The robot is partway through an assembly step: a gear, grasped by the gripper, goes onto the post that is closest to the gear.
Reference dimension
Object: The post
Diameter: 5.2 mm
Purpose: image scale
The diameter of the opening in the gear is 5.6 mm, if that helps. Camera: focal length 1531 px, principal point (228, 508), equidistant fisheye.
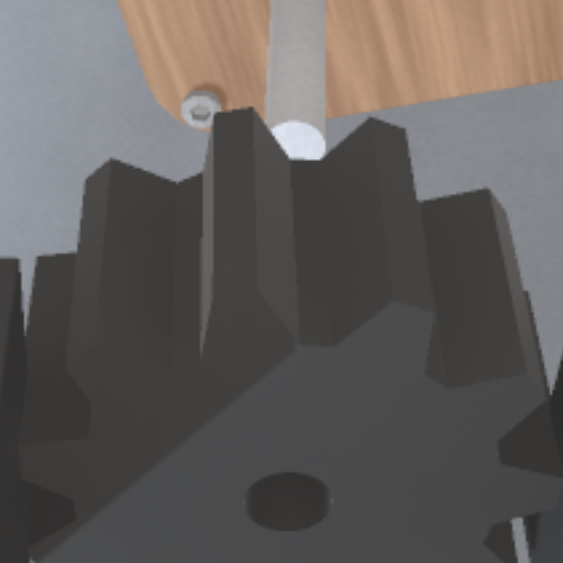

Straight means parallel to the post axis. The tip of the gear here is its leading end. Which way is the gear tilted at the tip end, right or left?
Left

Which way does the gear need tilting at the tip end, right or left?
Right

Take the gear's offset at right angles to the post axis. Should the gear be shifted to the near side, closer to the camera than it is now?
No

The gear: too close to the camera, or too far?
Too close

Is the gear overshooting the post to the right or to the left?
left
